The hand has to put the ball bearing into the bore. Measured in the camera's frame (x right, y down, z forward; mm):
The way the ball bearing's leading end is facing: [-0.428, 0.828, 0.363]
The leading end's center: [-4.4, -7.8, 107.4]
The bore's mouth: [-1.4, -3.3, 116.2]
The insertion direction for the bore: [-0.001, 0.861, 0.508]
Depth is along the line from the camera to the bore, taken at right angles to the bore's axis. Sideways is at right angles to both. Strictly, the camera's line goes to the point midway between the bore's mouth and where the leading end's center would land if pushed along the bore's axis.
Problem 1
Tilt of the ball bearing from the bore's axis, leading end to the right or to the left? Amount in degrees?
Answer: Left, 25 degrees
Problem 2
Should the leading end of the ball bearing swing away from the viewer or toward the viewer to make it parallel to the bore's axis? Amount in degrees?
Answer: Away, 6 degrees
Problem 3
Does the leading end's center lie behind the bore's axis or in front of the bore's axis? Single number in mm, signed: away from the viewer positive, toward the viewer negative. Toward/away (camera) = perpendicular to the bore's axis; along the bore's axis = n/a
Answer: -5.2
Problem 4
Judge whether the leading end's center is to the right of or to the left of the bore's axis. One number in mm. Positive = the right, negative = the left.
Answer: -3.2
